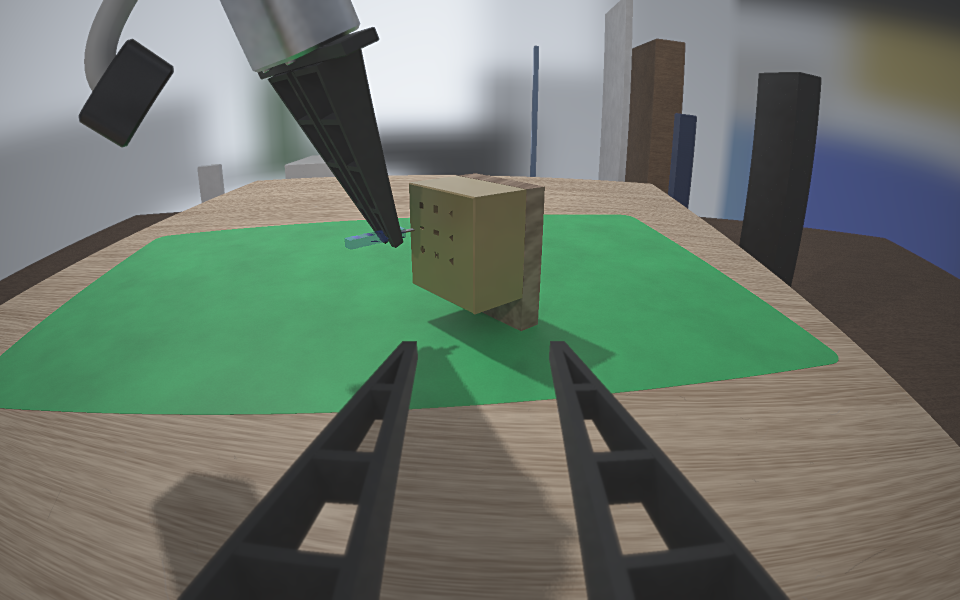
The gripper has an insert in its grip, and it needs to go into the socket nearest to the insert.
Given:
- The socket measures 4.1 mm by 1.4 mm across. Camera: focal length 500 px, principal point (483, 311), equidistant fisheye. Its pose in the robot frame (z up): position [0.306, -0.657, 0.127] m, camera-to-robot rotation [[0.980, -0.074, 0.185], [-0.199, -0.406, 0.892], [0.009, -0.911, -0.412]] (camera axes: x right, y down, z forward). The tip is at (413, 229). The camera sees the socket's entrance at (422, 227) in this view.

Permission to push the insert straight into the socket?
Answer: Yes. It's lined up and straight, so push it straight in.

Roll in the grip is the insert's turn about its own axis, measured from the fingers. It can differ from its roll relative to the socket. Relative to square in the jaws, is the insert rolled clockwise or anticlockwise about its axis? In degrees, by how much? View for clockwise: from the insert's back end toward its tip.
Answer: Can't tell exactly from this view: probably between 15° clockwise and 51° anticlockwise. A closer look or another angle would help.

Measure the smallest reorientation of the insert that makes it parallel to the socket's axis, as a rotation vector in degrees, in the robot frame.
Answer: [0, 0, 0]

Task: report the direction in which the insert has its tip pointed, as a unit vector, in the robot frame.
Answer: [0.87, 0.49, 0.00]

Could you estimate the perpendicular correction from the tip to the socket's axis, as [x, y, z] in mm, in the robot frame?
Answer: [0.0, 0.0, 0.0]

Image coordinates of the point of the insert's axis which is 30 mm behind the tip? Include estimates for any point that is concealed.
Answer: (364, 240)

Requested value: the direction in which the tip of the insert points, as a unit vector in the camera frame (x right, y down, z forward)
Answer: [0.76, -0.26, 0.60]

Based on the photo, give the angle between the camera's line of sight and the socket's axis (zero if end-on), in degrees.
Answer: 57°

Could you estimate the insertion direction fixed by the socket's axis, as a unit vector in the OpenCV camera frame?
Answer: [0.76, -0.26, 0.60]

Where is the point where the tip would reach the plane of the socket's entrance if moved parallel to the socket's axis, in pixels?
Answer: (422, 227)
